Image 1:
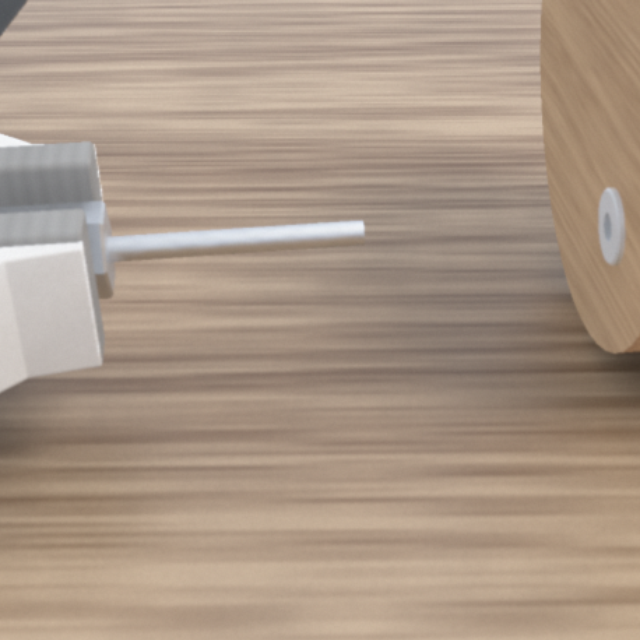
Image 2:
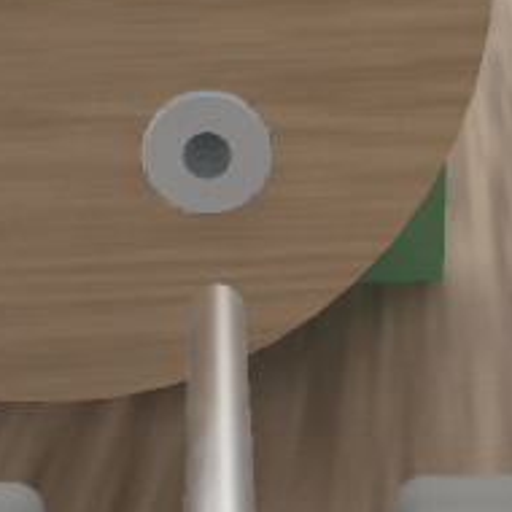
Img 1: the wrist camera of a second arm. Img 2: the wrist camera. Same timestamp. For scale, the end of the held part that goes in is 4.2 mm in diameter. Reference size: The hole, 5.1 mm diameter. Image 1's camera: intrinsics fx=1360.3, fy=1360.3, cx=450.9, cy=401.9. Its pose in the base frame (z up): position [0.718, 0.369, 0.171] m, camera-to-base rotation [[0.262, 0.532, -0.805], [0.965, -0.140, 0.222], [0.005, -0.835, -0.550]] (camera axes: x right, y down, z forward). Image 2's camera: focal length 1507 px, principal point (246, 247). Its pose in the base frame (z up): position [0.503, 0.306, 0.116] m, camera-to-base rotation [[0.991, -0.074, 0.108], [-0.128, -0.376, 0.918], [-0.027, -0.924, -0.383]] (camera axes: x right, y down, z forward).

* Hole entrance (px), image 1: (607, 227)
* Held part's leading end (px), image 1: (363, 232)
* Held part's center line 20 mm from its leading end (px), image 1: (244, 240)
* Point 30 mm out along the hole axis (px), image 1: (438, 238)
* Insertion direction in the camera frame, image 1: [0.99, -0.08, 0.14]
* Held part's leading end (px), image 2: (216, 309)
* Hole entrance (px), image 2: (207, 155)
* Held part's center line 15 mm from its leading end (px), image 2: (218, 404)
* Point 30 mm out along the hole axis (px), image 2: (206, 271)
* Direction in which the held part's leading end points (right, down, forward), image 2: [-0.02, -0.38, 0.92]
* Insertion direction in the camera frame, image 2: [-0.02, -0.38, 0.92]
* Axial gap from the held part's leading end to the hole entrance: 43 mm
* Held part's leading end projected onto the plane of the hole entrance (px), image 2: (214, 132)
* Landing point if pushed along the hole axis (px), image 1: (609, 216)
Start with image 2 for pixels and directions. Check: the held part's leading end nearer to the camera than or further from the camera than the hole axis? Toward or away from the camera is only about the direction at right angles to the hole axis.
Nearer
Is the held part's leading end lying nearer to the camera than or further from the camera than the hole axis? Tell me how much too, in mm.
3 mm nearer
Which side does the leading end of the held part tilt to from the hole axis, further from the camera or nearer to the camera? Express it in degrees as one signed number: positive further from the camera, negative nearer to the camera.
0
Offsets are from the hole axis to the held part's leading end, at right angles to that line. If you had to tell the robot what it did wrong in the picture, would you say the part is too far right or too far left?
I'd say it's too far right.
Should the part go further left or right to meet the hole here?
left
